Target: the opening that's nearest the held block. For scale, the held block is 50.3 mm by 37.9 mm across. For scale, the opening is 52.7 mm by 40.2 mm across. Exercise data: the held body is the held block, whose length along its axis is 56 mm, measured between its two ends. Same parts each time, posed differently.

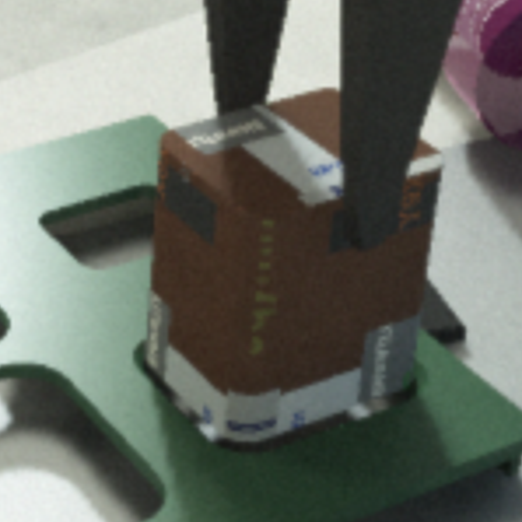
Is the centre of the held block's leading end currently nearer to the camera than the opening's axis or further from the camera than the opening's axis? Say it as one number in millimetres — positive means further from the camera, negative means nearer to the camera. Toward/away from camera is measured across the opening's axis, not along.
-1
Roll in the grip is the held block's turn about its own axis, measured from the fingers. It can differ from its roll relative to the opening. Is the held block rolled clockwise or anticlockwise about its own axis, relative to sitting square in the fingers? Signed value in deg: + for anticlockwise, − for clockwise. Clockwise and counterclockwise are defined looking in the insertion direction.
0
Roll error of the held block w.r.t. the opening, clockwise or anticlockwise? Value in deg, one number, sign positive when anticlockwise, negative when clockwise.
0
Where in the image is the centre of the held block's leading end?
(277, 366)

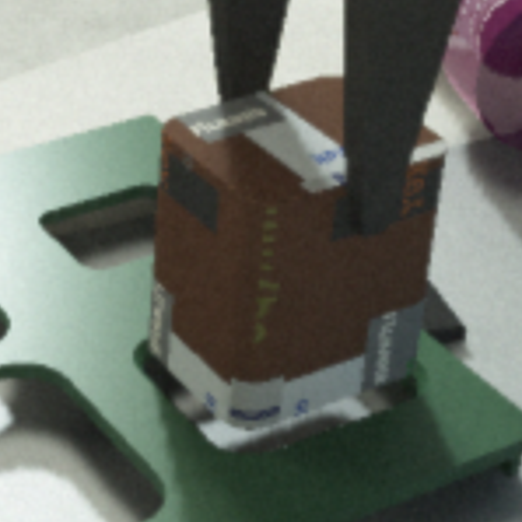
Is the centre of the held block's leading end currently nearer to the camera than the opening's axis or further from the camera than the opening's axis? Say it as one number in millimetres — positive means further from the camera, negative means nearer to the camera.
0
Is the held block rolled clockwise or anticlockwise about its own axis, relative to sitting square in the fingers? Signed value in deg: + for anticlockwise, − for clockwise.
0
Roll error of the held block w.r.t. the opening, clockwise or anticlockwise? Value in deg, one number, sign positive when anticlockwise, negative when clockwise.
0
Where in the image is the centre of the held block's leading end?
(280, 354)
